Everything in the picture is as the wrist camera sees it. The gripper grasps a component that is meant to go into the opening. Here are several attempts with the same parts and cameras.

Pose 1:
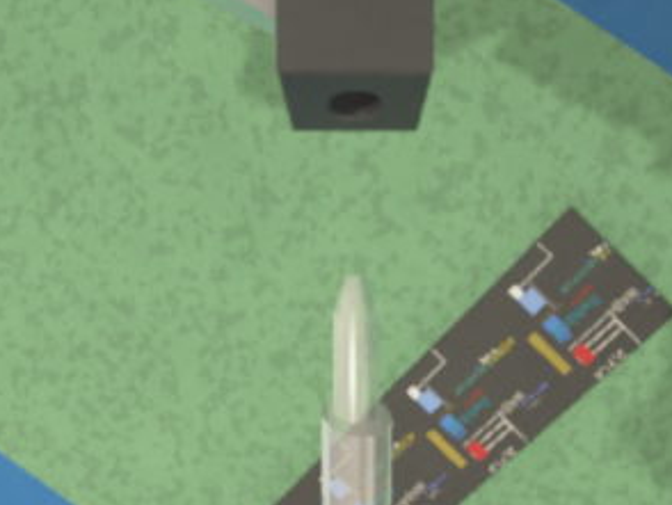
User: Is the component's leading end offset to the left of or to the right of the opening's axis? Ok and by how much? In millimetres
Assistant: 0 mm
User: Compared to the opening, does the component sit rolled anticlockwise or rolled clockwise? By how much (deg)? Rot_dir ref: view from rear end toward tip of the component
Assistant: Clockwise, 5 deg
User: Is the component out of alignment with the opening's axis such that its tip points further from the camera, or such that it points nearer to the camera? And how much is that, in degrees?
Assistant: Nearer, 12 deg
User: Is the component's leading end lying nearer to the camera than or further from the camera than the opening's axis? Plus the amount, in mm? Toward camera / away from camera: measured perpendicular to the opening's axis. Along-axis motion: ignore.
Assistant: 0 mm

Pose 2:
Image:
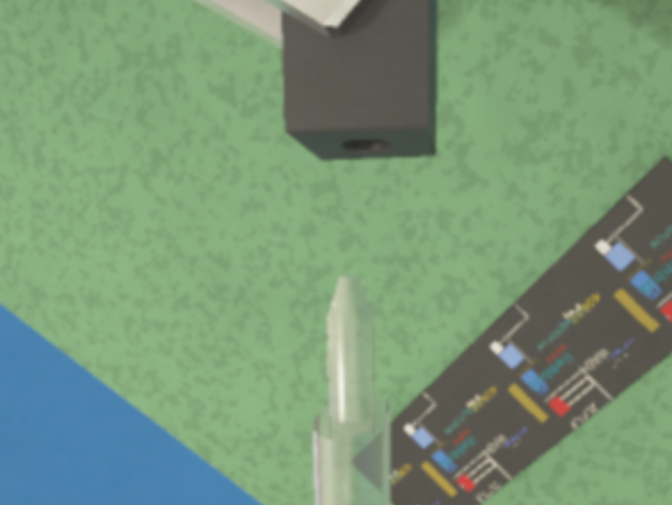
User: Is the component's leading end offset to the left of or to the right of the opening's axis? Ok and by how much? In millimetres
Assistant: Left, 2 mm
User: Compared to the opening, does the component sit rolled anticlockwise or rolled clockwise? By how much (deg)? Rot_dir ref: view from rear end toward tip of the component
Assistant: Anticlockwise, 4 deg
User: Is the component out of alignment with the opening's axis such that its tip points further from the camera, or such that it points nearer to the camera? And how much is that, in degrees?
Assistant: Nearer, 7 deg
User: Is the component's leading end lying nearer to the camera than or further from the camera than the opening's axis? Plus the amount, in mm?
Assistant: Nearer, 8 mm

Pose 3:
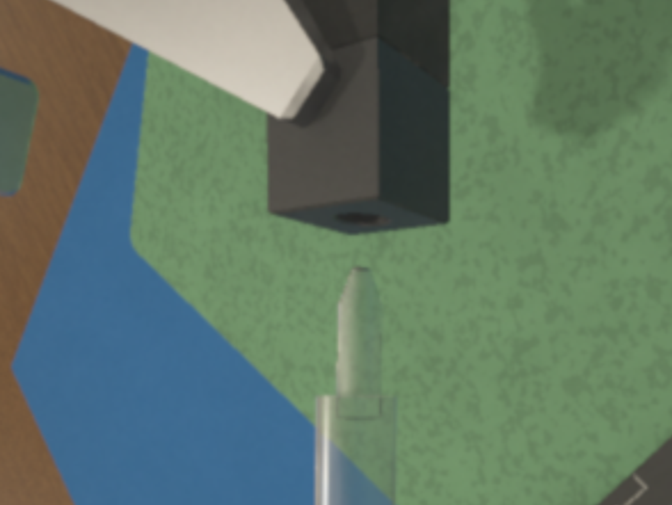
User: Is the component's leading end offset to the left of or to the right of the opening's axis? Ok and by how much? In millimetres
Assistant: 0 mm
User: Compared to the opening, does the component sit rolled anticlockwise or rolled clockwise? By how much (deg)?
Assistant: Clockwise, 11 deg
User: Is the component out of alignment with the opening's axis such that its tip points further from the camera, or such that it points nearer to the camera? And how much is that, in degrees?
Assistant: Further, 2 deg
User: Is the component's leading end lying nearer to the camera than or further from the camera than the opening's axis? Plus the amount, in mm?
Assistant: 0 mm

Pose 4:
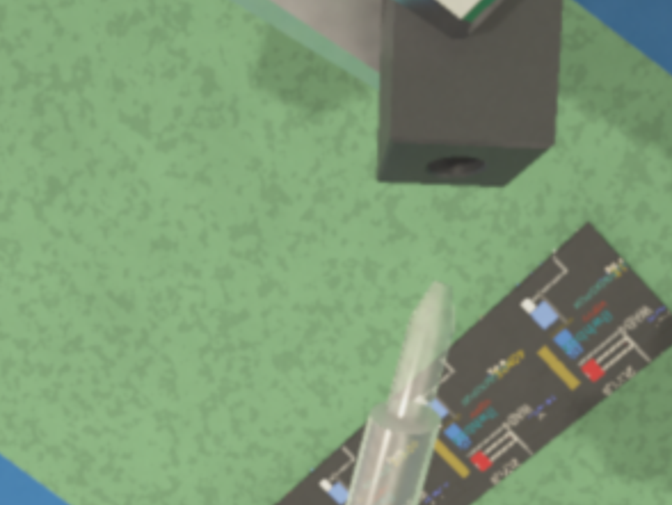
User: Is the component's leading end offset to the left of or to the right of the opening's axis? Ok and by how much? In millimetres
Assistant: Left, 1 mm
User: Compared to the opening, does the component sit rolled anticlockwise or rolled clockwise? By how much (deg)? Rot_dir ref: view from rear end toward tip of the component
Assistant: Anticlockwise, 17 deg
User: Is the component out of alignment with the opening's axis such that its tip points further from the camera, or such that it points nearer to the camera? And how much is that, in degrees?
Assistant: Nearer, 7 deg
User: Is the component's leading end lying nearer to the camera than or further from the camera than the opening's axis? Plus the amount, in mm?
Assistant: Further, 6 mm
